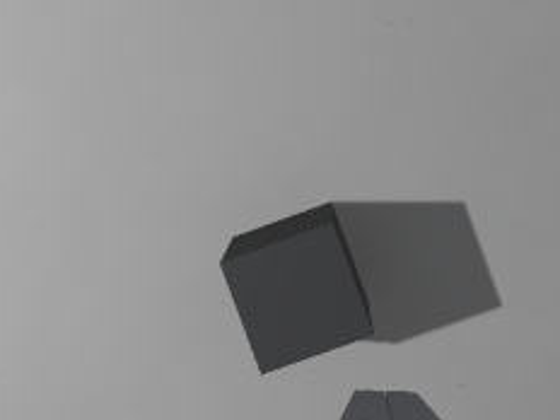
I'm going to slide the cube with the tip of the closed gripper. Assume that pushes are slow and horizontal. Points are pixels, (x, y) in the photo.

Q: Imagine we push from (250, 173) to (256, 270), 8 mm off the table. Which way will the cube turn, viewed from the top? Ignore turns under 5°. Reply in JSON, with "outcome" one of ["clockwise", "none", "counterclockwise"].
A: {"outcome": "counterclockwise"}
